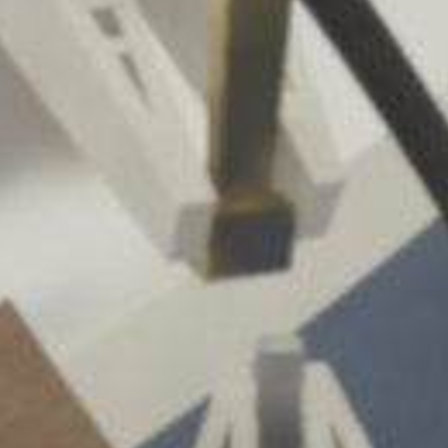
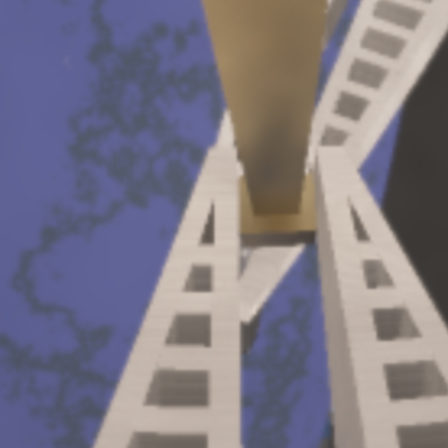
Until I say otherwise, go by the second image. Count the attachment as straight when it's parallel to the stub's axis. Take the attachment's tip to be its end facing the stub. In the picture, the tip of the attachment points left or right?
right
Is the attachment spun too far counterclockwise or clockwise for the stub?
Counterclockwise
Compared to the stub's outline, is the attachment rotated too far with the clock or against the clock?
against
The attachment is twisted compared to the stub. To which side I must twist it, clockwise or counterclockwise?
Clockwise
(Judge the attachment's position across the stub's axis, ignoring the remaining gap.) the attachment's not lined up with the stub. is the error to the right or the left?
to the right
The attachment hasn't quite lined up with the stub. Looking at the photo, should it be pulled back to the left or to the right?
It should be pulled back to the left.
